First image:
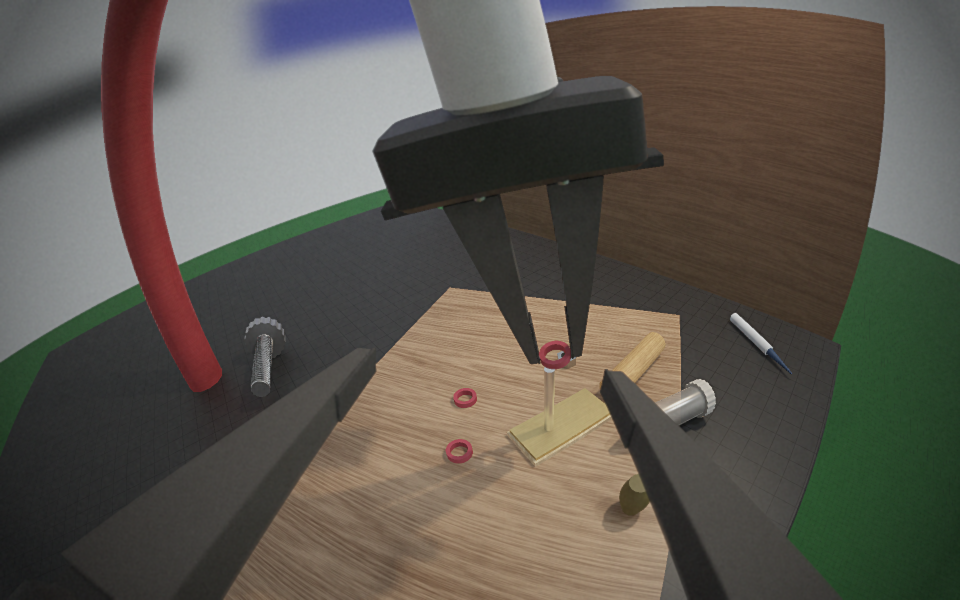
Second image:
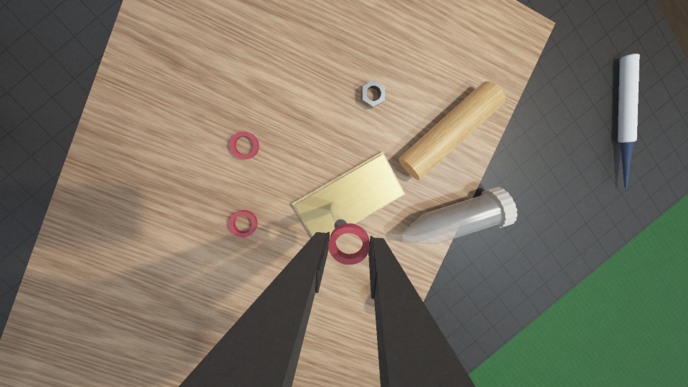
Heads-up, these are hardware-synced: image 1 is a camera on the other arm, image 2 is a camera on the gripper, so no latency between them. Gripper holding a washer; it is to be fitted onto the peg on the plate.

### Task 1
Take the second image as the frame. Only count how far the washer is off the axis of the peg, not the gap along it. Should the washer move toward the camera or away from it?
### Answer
toward
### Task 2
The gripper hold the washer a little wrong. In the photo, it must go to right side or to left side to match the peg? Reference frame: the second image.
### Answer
Left side
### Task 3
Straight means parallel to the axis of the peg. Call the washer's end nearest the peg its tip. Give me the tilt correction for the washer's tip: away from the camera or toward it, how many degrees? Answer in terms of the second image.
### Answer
Away from the camera, 5°
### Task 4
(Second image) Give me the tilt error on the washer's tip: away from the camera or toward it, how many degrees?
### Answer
Toward the camera, 5°
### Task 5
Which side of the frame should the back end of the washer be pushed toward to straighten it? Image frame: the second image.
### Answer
Right
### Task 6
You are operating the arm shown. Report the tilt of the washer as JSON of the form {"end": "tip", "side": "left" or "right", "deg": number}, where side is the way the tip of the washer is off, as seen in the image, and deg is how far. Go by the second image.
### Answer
{"end": "tip", "side": "right", "deg": 11}
